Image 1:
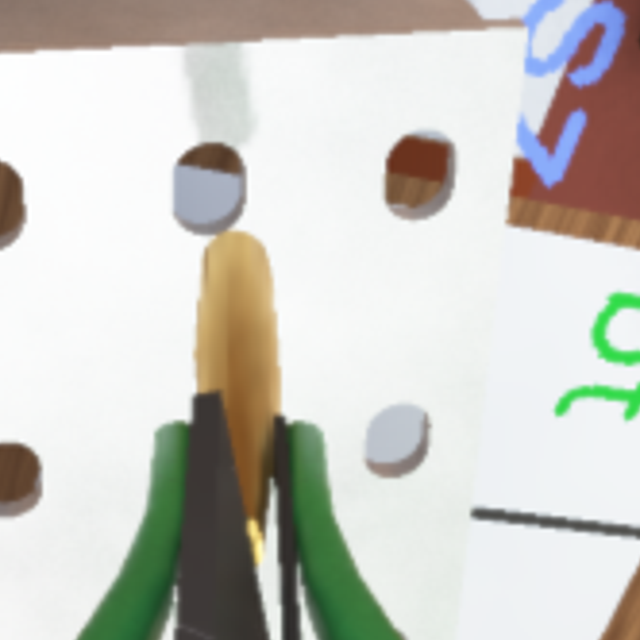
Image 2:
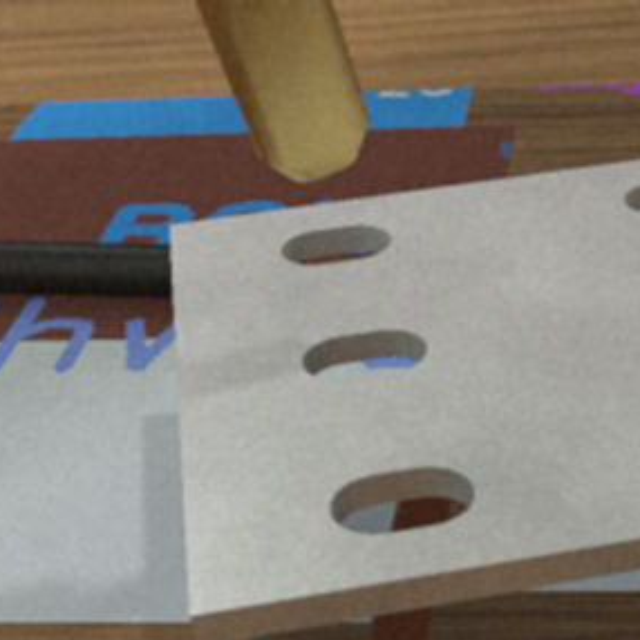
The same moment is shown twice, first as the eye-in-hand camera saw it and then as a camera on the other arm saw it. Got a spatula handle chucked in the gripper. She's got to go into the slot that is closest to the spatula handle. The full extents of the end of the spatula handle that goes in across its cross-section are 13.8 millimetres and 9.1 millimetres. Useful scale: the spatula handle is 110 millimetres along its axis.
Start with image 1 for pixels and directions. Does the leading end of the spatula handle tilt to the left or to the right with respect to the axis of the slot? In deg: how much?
right, 6 deg
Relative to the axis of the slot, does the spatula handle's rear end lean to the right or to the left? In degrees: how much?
left, 6 deg
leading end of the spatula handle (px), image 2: (323,162)
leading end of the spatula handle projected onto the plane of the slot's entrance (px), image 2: (351,357)
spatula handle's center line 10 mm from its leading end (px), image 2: (296,88)
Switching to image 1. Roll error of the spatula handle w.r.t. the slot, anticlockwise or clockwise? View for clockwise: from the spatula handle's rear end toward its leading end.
anticlockwise
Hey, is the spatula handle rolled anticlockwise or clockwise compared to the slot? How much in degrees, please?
anticlockwise, 10 deg
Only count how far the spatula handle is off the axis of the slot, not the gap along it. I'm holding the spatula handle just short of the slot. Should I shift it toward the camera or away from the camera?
I should shift it away from the camera.
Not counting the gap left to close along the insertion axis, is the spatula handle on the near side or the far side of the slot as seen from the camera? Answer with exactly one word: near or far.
near
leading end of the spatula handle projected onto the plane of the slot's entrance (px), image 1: (208,179)
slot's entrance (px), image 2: (364,354)
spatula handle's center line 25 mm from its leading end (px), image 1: (238,341)
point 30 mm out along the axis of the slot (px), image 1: (244,294)
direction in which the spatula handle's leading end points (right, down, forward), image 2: [0.21, 0.62, 0.76]
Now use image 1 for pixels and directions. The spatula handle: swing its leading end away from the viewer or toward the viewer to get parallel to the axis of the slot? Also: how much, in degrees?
toward, 14 deg
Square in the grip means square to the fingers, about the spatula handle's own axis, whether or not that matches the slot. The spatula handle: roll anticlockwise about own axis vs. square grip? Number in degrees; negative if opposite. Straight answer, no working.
+10
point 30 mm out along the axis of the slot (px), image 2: (334,127)
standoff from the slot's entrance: 26.1 mm
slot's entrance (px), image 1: (208,190)
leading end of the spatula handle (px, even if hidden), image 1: (238,268)
